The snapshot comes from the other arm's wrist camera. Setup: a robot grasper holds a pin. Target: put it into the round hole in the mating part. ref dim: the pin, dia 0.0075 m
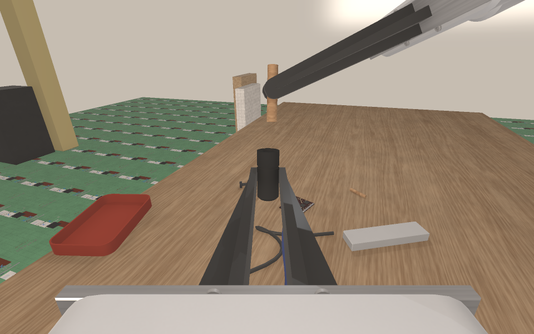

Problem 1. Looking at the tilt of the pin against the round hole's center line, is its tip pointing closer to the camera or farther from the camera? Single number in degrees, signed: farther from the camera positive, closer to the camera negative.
-6
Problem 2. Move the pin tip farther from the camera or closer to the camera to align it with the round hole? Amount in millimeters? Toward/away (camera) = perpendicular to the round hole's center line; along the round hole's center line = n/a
Unclear from this view: somewhere between 7 mm closer and 9 mm farther. A closer look or another angle would help.
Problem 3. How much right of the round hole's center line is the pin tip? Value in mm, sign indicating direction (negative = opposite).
3
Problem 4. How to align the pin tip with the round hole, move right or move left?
Left
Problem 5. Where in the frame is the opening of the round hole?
(268, 150)
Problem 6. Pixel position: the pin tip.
(271, 121)
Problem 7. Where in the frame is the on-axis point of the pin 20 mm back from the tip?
(272, 93)
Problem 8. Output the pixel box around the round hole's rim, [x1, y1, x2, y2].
[262, 149, 273, 151]
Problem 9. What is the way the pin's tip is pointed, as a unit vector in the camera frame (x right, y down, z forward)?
[-0.02, 0.99, 0.14]
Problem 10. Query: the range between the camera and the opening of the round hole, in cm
20.0 cm
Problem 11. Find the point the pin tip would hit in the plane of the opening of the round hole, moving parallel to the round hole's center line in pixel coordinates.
(271, 150)
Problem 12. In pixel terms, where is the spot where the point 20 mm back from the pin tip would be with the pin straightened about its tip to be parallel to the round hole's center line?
(271, 93)
